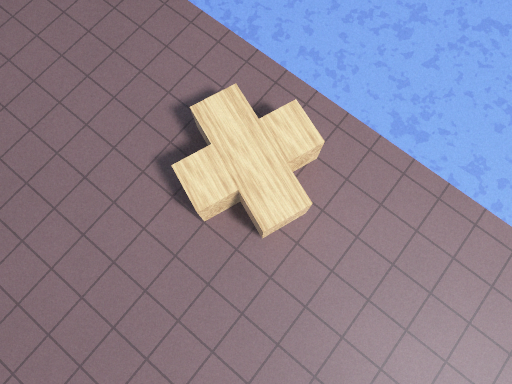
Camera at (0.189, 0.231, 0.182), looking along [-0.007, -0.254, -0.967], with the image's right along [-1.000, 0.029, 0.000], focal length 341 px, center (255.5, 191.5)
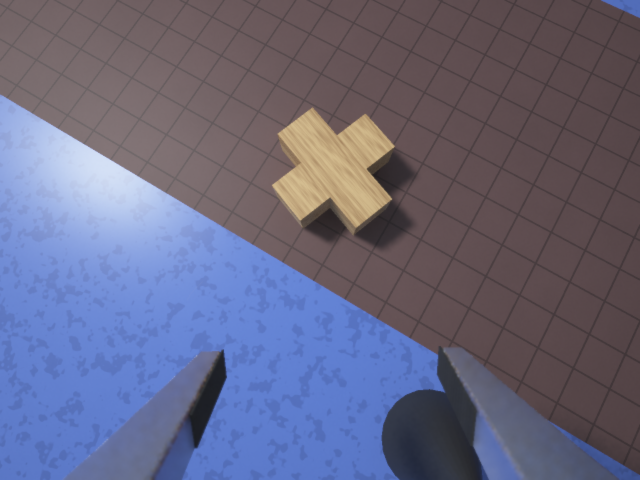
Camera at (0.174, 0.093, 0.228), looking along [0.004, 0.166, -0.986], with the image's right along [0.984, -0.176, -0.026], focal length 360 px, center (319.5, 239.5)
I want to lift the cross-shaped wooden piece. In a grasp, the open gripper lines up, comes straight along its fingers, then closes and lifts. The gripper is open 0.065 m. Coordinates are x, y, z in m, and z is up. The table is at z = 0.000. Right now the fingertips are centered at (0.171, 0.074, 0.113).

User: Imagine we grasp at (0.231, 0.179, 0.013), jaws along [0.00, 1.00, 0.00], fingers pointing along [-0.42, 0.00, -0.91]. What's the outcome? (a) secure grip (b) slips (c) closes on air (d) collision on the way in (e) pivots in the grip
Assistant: b
